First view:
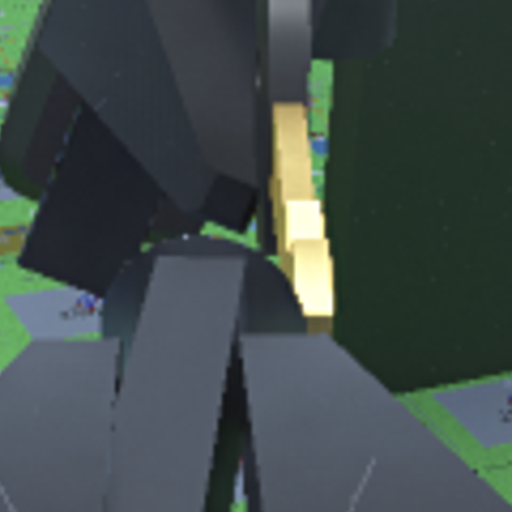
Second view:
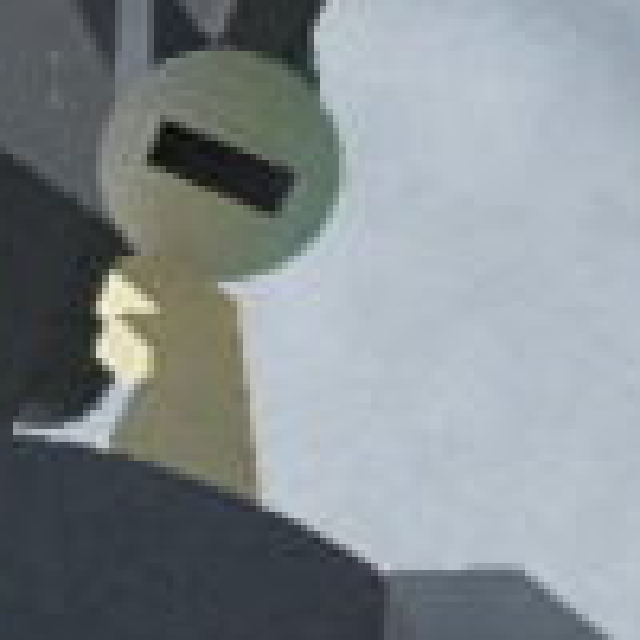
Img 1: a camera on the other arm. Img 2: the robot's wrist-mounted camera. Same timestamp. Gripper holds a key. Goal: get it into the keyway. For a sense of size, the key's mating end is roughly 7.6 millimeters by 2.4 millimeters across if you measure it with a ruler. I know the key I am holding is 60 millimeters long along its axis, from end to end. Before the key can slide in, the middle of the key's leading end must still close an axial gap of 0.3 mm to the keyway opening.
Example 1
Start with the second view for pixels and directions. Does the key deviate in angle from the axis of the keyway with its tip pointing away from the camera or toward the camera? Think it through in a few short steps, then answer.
If it were straight, the key would be seen about 24° from end-on
It's seen about 18° from end-on
Its rear end leans 24 - 18 = 6° toward the camera, so its tip points away from the camera
Answer: Away
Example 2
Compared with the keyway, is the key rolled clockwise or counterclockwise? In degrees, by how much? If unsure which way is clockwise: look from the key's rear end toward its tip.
Counterclockwise, 1°
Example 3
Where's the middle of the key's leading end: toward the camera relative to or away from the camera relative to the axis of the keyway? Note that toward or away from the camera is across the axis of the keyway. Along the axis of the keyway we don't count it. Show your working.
The second view: tip at [166, 277], keyway at [221, 168]
The first view: tip at [313, 329], keyway at [203, 333]
Let g be the gap along the axis, d the offset away from the second view's camera, and s the offset to the right in the second view
s ≈ -3.2 mm
In the second view it looks 6.0 mm out along the axis: 0.37 g + 0.93 d + 0.03 s = 6.0
In the first view it looks 1.7 mm out along the axis: 0.42 g - 0.2 d - 0.89 s = 1.7
Solving: g = 0.3 mm, d = 6.4 mm
Answer: Away
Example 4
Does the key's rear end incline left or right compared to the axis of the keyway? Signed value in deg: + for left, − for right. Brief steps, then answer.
Tip at [166, 277]
30 mm back along its center line: [174, 479]
If it were straight, that would be at [166, 534]
The difference has a component of 10.0 px right
At about 21.12 px/mm, that's 10.0 / 21.12 = 0.5 mm
Its rear end leans asin(0.5 / 30) = 1° that way, so its tip points left
Answer: -1
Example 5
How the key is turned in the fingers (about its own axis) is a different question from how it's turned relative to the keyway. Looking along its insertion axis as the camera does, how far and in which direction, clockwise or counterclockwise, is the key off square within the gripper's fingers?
It's 23° clockwise off square in the fingers.
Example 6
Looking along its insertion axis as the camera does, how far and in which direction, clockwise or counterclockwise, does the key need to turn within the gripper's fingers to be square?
It needs to turn 23° counterclockwise in the fingers.
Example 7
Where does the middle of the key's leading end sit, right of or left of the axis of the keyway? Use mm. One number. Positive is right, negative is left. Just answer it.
-3.2
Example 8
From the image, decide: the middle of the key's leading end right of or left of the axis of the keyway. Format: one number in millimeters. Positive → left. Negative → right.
3.2
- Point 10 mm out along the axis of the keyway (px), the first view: [215, 274]
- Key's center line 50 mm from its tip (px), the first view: [278, 86]
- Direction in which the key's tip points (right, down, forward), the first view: [0.04, 0.50, -0.86]
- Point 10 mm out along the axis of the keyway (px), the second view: [224, 239]
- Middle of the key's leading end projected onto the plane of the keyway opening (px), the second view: [166, 275]
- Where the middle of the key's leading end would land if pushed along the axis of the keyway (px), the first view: [313, 331]
